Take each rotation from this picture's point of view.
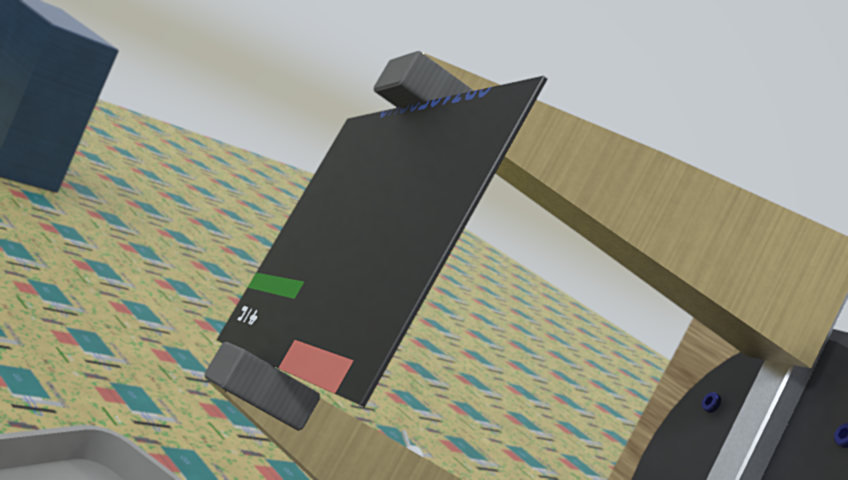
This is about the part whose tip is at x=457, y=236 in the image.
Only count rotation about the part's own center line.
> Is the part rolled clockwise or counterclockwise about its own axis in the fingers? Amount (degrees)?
0°
